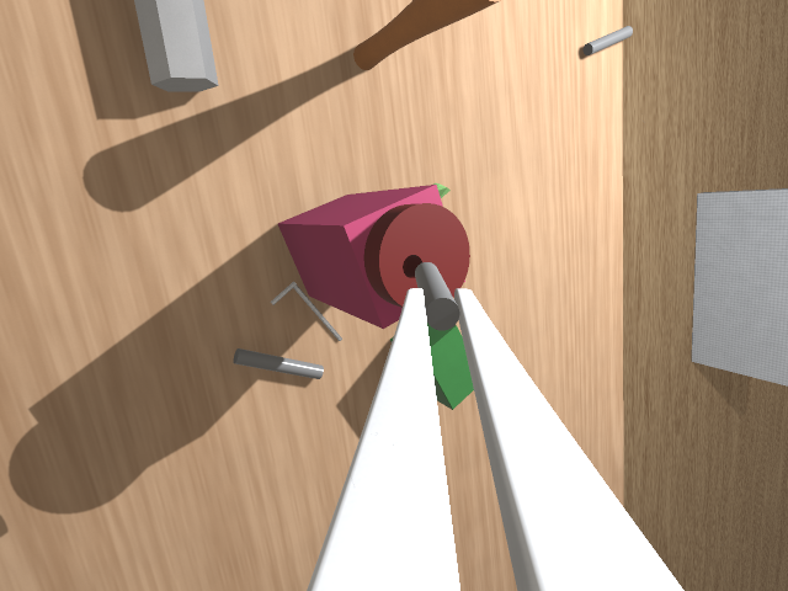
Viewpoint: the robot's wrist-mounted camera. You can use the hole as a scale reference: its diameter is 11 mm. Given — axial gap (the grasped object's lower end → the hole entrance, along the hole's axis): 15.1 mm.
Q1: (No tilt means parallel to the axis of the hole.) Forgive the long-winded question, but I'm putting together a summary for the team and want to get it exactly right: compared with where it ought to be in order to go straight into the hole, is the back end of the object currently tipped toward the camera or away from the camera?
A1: Toward
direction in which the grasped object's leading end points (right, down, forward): [-0.01, -0.25, 0.97]
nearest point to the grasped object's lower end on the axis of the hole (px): [431, 269]
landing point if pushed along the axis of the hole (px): [408, 270]
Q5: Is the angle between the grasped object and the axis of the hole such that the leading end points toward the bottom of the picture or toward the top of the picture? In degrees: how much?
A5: 10° up
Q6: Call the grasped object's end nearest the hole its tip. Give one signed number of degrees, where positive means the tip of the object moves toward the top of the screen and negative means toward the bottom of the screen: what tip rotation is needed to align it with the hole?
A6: -10
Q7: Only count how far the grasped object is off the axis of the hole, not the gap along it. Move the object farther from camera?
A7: Yes
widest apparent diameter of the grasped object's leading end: 24 px
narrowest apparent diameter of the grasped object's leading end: 23 px
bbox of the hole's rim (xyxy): [402, 254, 423, 278]
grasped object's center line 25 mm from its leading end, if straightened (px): [462, 280]
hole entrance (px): [413, 266]
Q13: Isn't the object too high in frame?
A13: No
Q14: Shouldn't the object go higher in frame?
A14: Yes
